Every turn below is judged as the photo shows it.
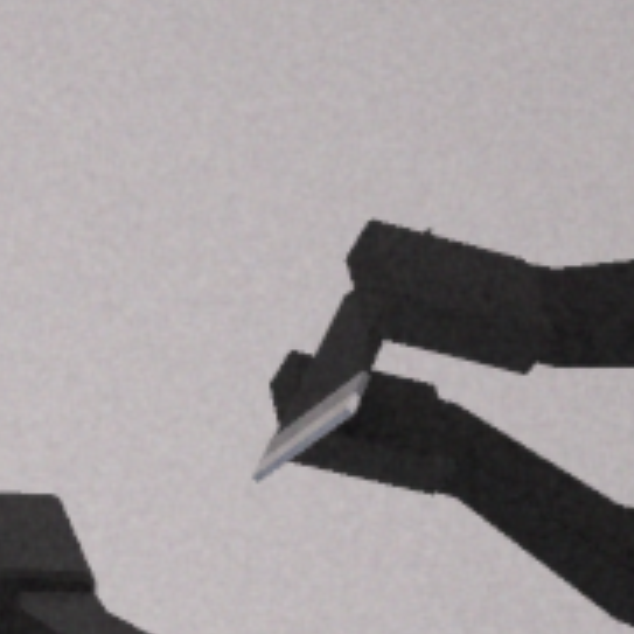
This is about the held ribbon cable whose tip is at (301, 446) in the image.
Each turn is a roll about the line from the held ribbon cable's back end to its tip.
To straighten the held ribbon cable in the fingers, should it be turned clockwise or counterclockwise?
Counterclockwise
